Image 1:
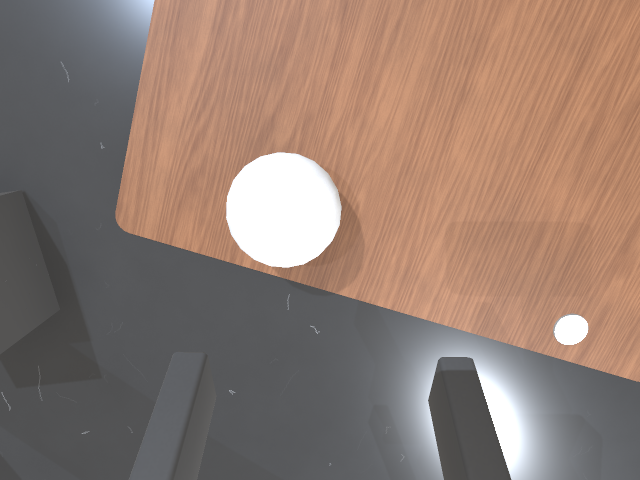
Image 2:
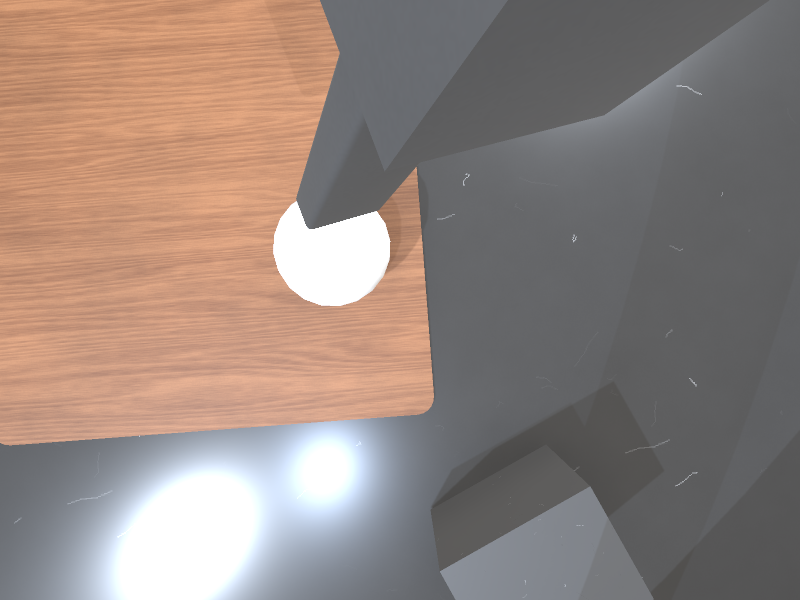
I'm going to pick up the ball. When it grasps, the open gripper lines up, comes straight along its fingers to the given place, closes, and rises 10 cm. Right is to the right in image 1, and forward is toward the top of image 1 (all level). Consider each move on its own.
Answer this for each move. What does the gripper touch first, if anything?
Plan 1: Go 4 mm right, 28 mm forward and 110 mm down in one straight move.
The ball
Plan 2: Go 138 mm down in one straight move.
The ball
